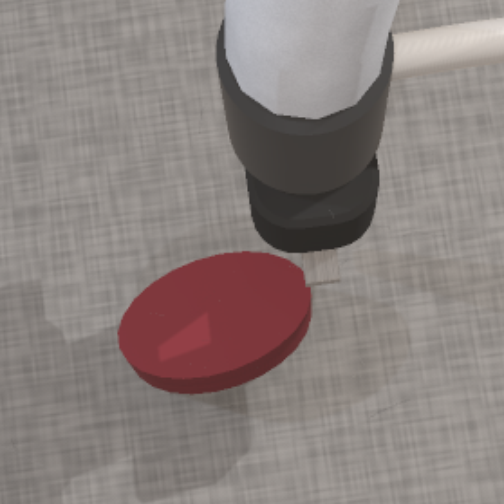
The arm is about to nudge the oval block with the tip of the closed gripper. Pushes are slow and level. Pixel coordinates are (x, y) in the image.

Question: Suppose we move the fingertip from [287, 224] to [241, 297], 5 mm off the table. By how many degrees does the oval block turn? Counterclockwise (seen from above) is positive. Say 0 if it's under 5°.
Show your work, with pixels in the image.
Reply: In the image, it goes mostly down.
The center of mass is at [218, 324]. Projected to the push's height, it's at [220, 331].
The push's line passes through the center of mass.
Pushing down, through the center of mass, slides it with almost no turn.
Answer: 0
